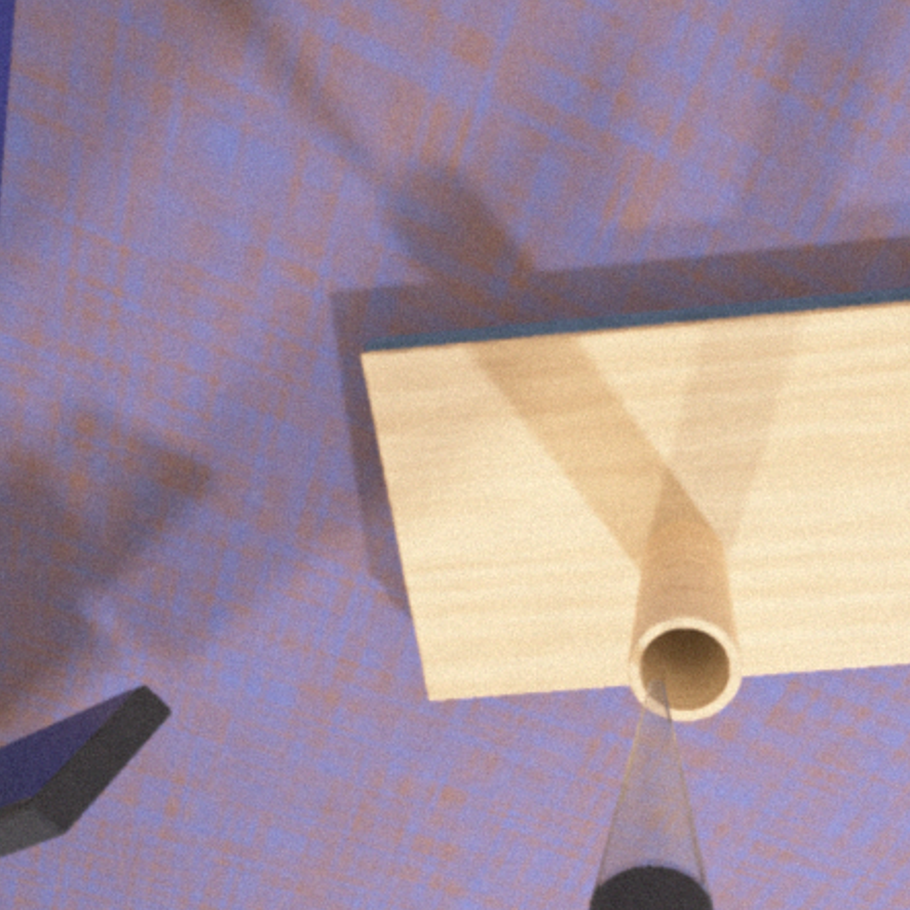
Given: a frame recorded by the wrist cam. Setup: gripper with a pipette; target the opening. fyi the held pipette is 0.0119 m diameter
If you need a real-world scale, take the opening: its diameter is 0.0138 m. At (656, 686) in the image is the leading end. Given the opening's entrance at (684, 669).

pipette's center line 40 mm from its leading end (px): (652, 849)
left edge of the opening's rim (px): (638, 668)
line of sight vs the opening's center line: 24°
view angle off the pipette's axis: 25°
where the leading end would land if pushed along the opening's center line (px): (657, 679)

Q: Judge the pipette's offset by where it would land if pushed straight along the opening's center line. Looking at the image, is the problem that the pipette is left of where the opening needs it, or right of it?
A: It's left of it.

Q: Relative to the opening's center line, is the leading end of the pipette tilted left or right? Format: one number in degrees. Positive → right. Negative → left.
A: -1

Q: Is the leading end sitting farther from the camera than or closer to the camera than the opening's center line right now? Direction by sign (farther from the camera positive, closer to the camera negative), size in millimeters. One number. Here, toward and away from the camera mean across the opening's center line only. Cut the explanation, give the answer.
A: 2

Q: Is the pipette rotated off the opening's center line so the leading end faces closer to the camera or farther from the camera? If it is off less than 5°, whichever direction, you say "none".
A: none
